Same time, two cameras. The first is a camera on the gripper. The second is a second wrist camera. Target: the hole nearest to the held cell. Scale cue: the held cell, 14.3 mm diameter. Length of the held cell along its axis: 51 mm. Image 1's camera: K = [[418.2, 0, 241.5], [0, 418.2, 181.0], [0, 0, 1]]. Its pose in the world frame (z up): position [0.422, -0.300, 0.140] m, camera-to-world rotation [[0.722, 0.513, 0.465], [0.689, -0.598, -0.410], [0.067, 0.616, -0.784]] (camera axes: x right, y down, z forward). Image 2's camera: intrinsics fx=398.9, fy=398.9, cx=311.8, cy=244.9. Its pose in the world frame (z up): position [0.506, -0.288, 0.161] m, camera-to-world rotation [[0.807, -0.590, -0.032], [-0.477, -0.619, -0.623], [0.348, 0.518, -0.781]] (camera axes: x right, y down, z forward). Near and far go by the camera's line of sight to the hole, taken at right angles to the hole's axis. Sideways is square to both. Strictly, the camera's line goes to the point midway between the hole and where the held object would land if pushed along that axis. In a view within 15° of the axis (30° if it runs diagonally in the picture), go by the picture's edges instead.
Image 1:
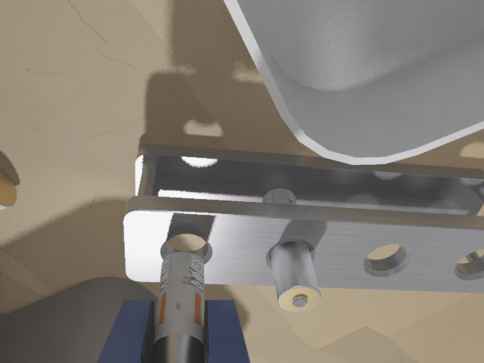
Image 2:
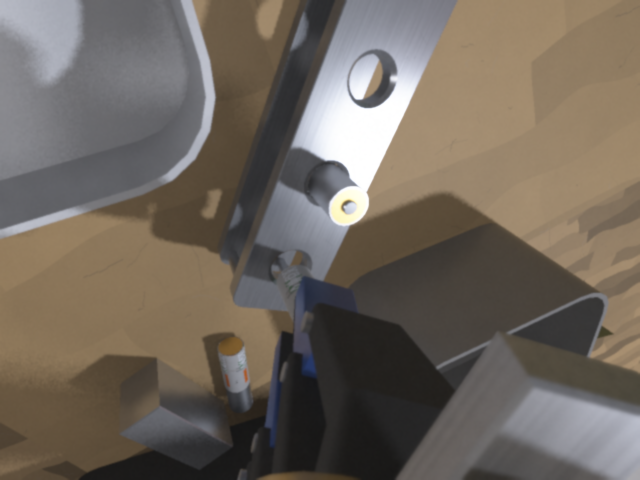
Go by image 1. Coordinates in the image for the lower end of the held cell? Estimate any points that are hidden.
[183, 265]
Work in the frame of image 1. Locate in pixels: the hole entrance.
[186, 252]
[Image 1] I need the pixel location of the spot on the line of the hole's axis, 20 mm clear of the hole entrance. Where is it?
[184, 300]
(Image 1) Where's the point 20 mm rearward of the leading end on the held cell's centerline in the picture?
[180, 316]
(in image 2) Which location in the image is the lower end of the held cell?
[293, 279]
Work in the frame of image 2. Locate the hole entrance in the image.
[290, 268]
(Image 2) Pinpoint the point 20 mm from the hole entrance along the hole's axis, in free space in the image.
[307, 300]
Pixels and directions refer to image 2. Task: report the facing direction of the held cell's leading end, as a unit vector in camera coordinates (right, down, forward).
[-0.35, -0.52, 0.78]
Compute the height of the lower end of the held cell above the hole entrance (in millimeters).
6
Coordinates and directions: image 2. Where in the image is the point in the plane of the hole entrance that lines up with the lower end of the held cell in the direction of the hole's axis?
[289, 270]
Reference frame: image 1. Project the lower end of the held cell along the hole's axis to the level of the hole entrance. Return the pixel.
[183, 251]
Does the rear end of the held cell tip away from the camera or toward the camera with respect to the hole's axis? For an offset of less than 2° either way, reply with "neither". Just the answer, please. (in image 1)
neither
